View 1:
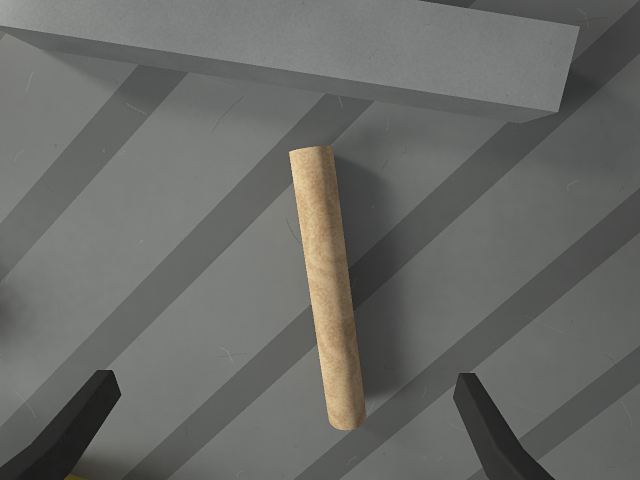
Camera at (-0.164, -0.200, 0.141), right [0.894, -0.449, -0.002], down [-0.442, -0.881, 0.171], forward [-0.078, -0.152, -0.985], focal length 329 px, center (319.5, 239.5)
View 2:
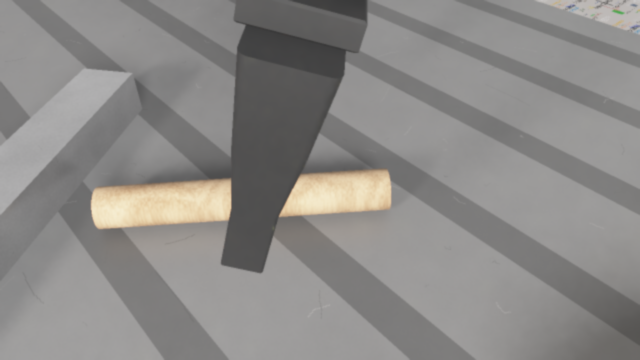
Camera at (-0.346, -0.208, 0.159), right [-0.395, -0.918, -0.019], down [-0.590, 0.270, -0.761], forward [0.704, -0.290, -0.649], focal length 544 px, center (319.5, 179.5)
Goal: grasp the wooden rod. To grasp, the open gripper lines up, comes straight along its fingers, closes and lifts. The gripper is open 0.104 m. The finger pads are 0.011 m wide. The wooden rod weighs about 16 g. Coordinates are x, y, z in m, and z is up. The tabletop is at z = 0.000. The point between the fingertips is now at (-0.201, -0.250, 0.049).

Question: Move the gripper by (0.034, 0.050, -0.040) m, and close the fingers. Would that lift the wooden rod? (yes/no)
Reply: yes
